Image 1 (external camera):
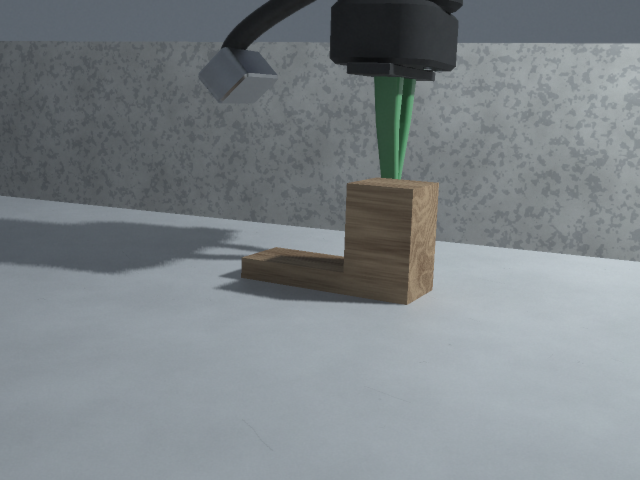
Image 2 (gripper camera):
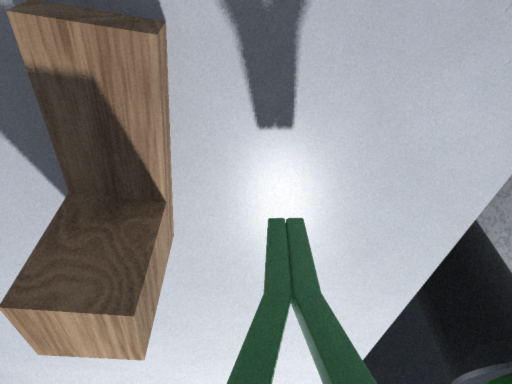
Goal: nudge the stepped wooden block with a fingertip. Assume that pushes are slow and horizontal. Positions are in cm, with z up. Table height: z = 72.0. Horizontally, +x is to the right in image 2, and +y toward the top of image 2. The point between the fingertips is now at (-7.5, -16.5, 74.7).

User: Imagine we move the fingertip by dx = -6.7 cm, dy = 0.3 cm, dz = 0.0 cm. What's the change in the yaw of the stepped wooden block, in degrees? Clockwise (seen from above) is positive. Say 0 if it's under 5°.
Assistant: 0

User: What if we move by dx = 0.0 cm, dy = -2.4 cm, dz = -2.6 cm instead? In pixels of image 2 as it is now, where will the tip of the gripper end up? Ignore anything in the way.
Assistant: (278, 217)
